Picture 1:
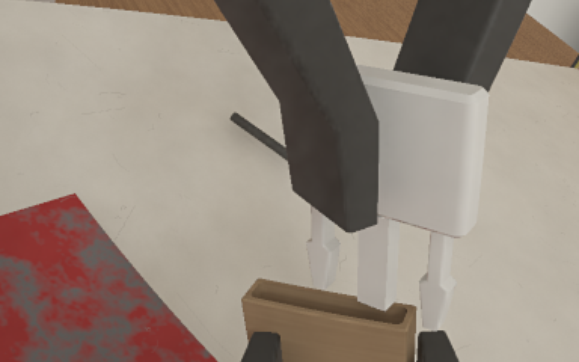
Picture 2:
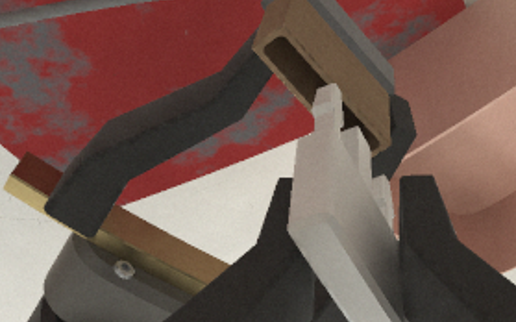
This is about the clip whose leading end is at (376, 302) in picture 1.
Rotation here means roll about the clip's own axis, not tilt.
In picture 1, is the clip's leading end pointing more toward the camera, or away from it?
away
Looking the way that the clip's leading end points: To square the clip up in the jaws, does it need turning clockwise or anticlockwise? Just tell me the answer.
clockwise
